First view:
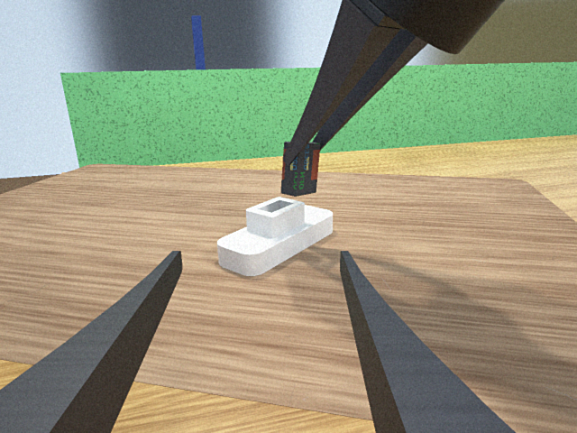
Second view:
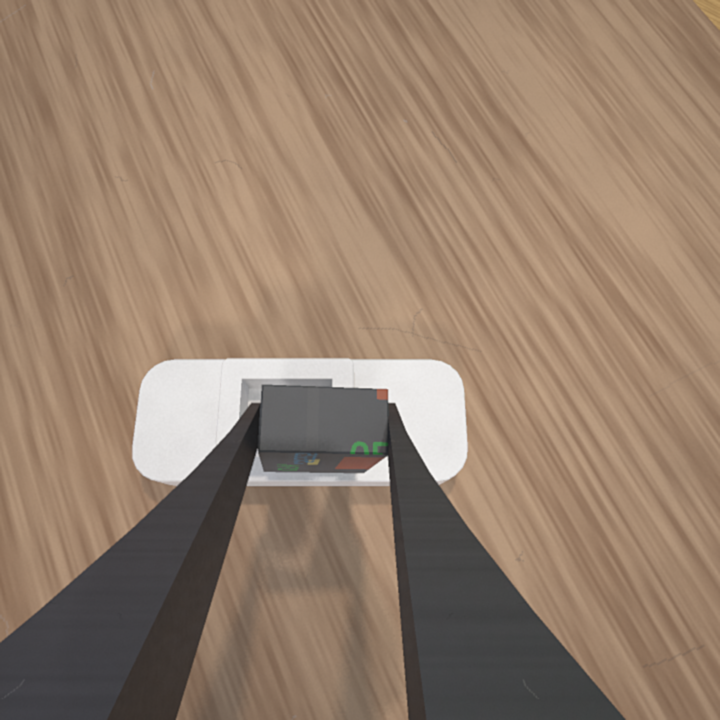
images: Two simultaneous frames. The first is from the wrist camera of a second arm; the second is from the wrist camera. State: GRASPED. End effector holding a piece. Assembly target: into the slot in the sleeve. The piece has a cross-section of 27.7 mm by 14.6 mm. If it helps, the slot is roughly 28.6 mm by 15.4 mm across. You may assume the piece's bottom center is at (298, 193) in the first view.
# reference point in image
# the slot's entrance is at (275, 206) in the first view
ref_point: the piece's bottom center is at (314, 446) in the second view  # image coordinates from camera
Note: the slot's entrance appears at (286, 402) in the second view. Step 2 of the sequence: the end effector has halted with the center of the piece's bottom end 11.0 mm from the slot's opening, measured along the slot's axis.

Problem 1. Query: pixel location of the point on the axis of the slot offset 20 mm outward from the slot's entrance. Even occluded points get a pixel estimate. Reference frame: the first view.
(275, 182)
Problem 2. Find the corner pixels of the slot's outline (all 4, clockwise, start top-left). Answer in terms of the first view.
(256, 209), (279, 199), (294, 203), (271, 212)
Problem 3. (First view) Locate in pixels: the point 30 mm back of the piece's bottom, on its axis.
(301, 155)
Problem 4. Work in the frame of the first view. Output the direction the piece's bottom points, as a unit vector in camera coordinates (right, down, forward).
[-0.07, 0.96, 0.26]
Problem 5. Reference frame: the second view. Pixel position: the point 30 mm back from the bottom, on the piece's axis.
(322, 427)
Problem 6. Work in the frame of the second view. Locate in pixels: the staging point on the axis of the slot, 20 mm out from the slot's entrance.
(276, 385)
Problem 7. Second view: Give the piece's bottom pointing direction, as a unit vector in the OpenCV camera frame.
[-0.13, 0.30, 0.94]
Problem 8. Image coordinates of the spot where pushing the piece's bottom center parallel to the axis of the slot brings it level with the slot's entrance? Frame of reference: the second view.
(317, 452)
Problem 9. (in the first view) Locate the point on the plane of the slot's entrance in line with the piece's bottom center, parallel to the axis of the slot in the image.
(298, 206)
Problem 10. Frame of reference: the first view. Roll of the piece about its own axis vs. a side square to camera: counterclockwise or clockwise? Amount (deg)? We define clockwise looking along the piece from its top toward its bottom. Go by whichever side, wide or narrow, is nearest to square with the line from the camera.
clockwise, 36 degrees
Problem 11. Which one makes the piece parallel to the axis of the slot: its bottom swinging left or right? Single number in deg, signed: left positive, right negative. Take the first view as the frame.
-5
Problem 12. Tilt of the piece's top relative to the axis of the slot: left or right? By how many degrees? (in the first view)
right, 5 degrees
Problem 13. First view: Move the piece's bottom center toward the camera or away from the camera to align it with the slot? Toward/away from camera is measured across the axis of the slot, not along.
away
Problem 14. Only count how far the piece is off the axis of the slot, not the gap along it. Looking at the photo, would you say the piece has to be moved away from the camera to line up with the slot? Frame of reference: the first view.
Yes
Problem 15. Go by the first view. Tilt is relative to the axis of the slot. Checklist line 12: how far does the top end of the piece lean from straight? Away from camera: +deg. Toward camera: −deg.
6°
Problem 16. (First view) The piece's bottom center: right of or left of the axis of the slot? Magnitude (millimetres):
right, 19 mm
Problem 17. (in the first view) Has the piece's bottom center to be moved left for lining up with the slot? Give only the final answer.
yes
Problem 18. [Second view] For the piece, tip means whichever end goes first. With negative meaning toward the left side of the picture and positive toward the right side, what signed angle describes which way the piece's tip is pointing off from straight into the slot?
-8°
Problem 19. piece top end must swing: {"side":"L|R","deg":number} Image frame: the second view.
{"side":"L","deg":8}
